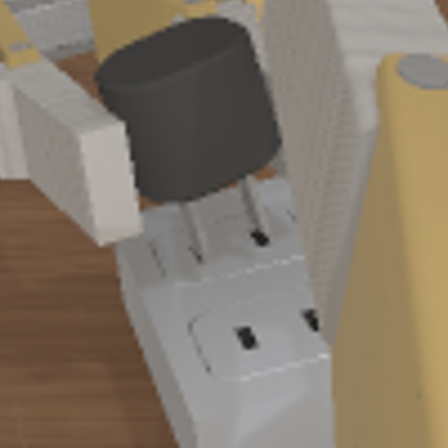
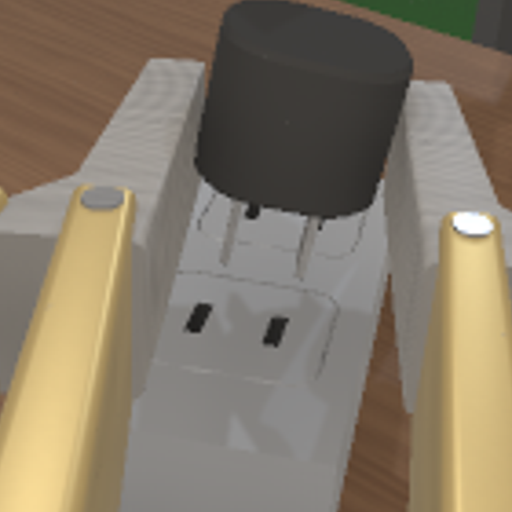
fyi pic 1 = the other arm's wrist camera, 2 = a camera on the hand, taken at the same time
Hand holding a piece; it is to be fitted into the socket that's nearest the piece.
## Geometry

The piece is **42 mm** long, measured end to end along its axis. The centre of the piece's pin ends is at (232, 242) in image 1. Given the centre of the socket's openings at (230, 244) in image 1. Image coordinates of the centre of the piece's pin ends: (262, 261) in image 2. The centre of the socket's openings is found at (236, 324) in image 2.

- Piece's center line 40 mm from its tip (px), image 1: (173, 60)
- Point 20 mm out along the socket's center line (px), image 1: (216, 154)
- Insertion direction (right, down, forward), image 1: [0.15, 0.96, 0.22]
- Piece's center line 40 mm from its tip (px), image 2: (317, 47)
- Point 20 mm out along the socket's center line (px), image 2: (243, 218)
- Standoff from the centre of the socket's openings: 0.0056 m
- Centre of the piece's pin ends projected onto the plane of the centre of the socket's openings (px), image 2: (260, 289)
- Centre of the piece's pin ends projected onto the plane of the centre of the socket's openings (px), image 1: (236, 268)
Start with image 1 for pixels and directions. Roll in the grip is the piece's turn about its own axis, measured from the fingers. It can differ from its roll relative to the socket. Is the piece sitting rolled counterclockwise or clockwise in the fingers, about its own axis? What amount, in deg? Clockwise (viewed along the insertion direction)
0 degrees
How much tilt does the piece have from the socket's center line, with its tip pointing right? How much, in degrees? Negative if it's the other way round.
8
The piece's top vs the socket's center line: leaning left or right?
Left
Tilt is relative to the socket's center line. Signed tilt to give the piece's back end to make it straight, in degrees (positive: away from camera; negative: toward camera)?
+2°
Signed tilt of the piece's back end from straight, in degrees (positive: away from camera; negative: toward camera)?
-2°
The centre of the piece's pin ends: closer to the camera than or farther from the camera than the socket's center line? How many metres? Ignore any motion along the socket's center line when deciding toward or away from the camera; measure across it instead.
Closer, 0.0103 m
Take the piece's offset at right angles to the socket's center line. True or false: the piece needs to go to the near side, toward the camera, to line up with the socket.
False
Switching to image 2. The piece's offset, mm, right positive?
3.6 mm
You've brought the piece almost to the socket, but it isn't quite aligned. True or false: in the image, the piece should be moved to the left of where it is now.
True
